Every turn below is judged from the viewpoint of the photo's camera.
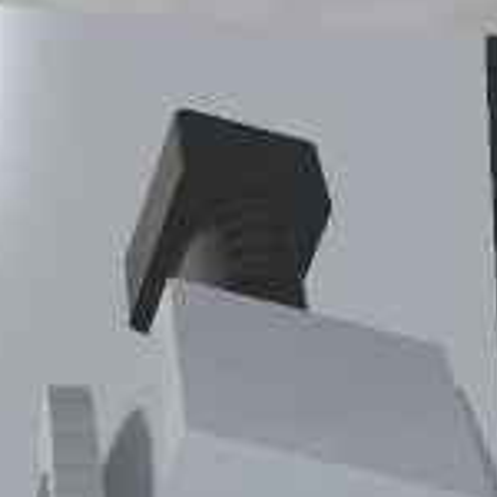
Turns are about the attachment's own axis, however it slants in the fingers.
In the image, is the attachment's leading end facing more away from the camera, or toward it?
Away

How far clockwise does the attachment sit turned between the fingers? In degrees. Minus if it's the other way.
13.4
